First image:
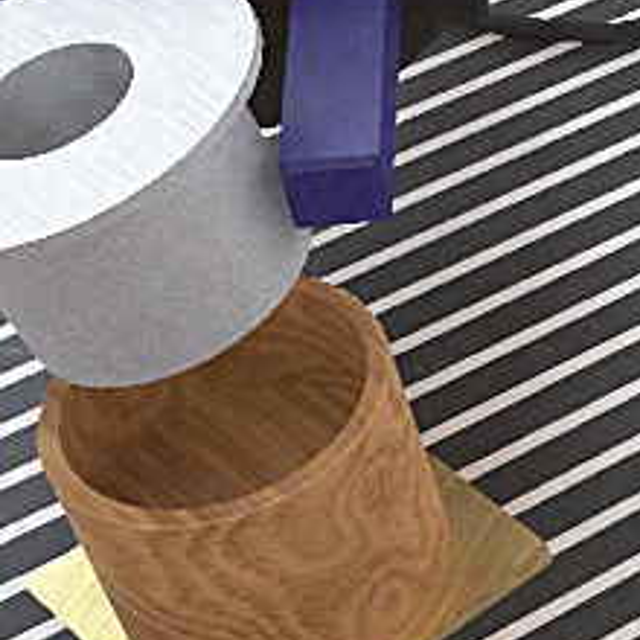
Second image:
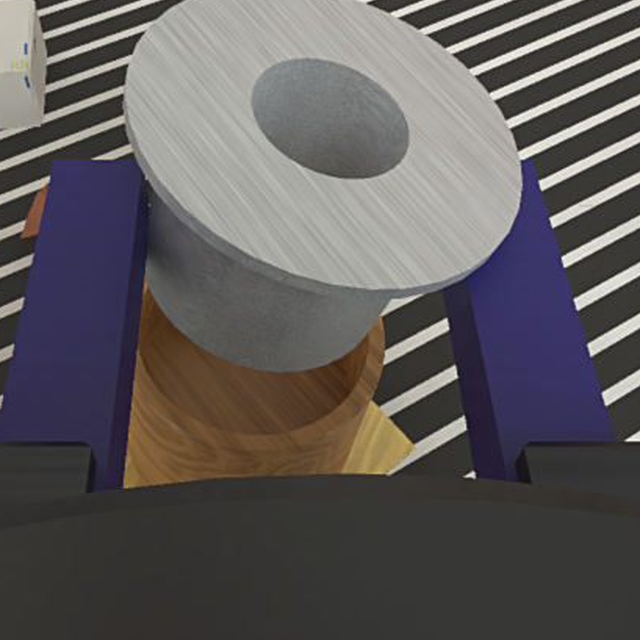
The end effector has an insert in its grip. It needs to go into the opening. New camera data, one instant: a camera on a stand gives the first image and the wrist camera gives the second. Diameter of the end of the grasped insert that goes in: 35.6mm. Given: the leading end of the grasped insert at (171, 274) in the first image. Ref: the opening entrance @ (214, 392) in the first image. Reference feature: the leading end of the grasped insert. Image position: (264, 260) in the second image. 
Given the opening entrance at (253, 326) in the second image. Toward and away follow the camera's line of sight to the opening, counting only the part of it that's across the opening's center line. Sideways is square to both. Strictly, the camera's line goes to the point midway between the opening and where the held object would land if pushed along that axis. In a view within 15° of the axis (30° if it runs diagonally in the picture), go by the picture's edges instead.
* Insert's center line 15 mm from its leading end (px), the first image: (112, 189)
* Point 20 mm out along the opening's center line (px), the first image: (169, 283)
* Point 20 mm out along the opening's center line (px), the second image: (264, 252)
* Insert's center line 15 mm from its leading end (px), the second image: (294, 194)
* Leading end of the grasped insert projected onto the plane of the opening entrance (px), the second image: (253, 334)
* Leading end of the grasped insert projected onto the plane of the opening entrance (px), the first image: (216, 384)
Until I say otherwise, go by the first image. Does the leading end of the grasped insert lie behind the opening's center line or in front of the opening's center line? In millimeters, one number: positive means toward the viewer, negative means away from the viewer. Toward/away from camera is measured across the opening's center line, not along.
-1
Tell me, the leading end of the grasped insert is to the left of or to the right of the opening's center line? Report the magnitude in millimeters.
1 mm right
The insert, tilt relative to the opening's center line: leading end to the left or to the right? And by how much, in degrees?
9° right
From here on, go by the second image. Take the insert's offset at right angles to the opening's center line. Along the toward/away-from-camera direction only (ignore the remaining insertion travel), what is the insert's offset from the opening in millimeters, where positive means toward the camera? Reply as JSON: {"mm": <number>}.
{"mm": 1}
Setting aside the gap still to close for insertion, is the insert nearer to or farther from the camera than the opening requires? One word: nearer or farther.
nearer
